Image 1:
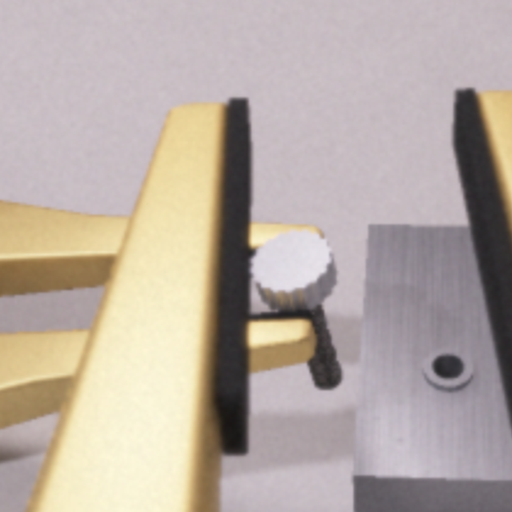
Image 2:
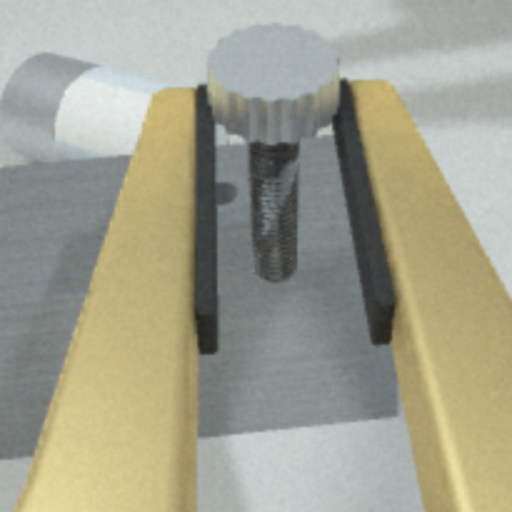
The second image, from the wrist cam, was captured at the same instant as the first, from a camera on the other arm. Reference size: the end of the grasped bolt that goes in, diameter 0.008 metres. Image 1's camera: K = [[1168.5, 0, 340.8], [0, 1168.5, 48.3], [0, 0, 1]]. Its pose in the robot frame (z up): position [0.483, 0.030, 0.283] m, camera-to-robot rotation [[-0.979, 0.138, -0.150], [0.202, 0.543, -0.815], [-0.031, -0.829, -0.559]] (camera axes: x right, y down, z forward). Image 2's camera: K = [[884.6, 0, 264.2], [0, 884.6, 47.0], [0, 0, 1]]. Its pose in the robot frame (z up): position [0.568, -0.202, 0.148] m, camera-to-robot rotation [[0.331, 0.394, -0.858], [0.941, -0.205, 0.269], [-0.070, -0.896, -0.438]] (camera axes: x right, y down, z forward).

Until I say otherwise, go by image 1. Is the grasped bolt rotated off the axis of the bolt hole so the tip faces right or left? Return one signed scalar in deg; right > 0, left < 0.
9

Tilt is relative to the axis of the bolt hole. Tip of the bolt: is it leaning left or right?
Right.

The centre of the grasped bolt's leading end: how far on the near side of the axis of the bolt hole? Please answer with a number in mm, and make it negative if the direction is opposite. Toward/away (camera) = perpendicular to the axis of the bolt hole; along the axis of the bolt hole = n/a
8.3

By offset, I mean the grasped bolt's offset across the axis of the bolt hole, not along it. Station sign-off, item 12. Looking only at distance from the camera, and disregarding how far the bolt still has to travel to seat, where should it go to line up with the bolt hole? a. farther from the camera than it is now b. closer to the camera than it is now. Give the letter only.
a

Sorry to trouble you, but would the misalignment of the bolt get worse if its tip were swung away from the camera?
Yes

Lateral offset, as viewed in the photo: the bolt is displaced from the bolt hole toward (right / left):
Left

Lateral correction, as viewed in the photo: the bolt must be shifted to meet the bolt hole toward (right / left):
Right

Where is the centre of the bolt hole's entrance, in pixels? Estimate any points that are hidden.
(448, 366)

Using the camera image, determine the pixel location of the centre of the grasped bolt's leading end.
(328, 378)

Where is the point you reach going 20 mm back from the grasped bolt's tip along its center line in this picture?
(312, 327)

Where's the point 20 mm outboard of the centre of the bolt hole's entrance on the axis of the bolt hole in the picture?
(449, 312)

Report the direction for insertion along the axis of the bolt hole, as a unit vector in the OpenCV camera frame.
[0.03, 0.83, 0.56]

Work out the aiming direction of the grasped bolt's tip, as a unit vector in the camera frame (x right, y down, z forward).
[0.19, 0.79, 0.58]

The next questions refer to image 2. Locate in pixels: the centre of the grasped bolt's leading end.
(274, 266)

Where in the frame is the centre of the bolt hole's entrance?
(218, 193)

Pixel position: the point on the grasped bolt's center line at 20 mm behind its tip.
(273, 181)

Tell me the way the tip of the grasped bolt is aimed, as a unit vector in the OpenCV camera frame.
[0.01, 0.82, 0.57]

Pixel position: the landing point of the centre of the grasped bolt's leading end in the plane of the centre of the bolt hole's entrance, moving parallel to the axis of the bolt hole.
(276, 290)

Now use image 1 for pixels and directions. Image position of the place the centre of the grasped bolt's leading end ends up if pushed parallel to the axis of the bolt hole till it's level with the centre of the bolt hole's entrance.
(329, 392)

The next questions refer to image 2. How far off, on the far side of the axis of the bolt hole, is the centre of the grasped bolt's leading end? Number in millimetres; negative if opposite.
-30.6

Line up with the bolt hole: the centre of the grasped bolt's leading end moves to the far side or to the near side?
far side
